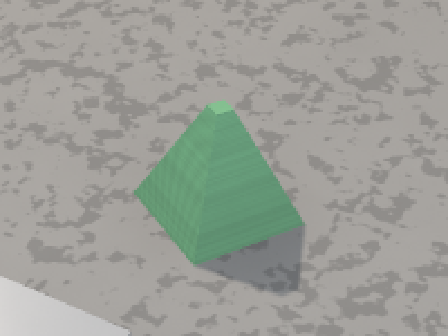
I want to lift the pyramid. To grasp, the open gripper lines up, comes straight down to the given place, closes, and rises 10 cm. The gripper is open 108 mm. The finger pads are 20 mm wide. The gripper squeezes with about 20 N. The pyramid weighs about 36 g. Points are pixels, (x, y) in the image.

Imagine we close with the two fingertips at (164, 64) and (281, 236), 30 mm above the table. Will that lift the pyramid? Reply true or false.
true
